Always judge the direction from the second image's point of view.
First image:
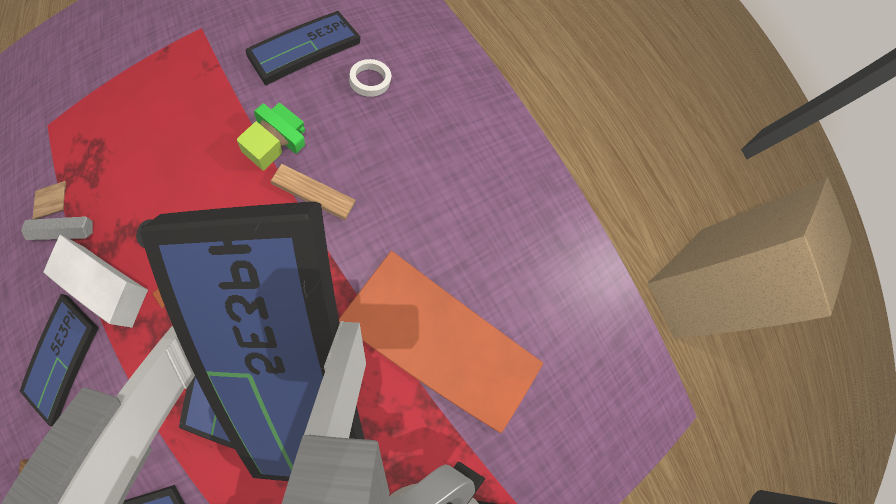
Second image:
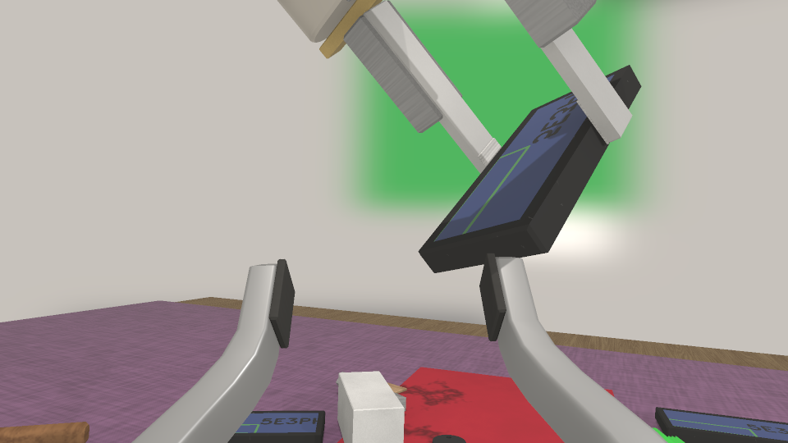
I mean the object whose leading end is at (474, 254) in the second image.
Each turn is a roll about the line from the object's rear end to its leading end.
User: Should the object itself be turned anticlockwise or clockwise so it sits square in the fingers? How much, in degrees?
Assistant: anticlockwise, 5°

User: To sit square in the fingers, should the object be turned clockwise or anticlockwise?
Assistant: anticlockwise
